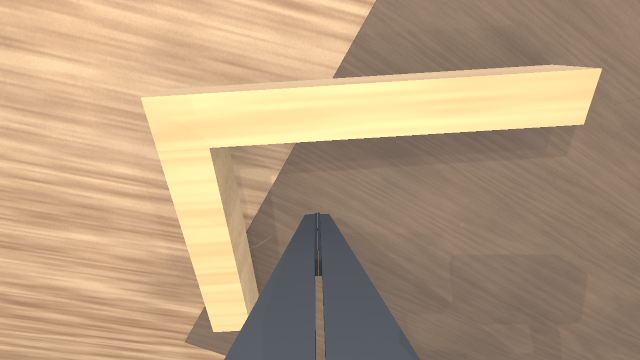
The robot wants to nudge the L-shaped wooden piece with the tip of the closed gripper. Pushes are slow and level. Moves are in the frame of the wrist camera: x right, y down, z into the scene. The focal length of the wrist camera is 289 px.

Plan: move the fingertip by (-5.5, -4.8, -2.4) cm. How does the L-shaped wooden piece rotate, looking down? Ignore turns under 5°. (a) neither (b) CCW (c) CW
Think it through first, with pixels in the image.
The push goes from (317, 220) to (173, 104).
In the image, it goes mostly left.
The center of mass is at (302, 163).
The push's line passes below the center of mass.
Pushing left, below the center of mass, turns it clockwise.
Answer: c
